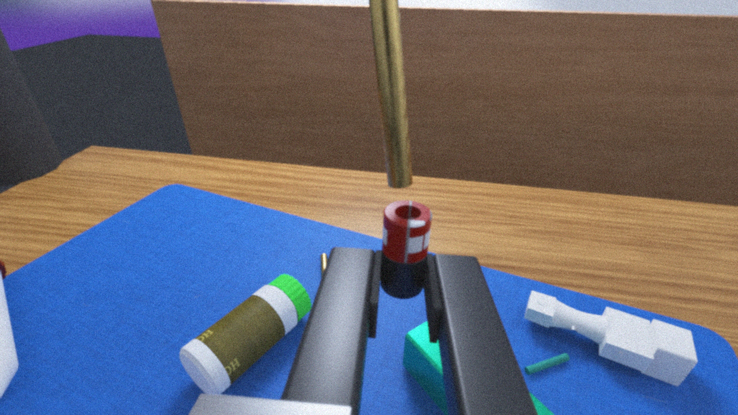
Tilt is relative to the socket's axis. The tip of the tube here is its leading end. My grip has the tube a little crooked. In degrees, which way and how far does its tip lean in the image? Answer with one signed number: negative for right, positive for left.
-9°
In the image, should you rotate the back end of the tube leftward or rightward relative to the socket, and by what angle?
Rightward, 9°
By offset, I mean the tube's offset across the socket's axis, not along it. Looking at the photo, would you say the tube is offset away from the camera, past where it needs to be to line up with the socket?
Yes
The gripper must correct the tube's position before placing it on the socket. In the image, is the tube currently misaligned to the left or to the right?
To the left
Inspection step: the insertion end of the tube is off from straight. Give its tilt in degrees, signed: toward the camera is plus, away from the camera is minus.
7°
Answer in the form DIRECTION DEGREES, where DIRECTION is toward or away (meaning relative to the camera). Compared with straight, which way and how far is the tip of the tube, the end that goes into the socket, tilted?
toward 7
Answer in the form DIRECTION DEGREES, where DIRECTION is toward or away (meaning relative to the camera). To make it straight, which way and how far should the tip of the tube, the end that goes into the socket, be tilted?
away 7
